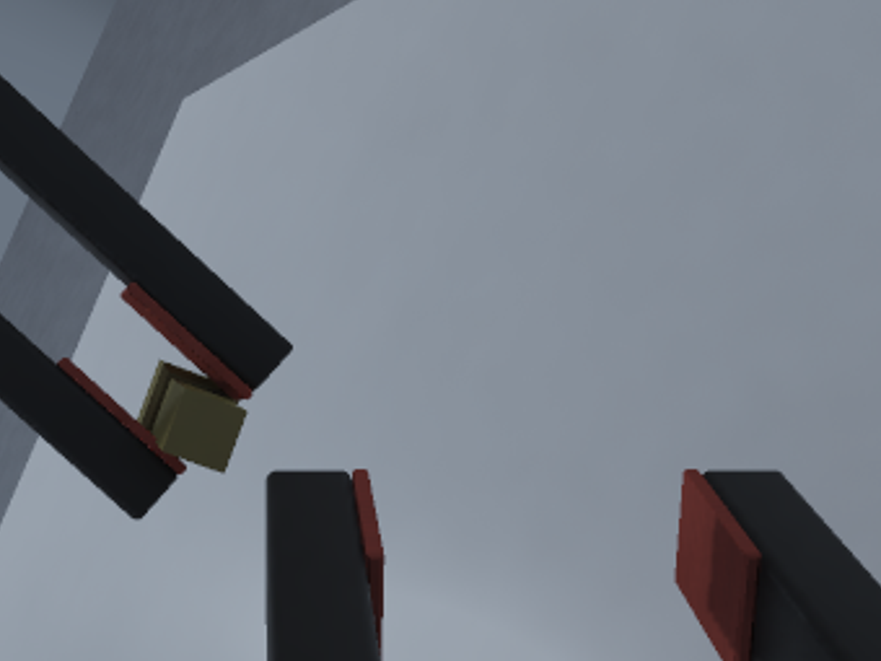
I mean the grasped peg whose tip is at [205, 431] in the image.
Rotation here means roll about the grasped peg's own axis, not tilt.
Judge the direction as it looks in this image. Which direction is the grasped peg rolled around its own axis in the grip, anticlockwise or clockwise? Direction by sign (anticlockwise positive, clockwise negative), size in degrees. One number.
22.1
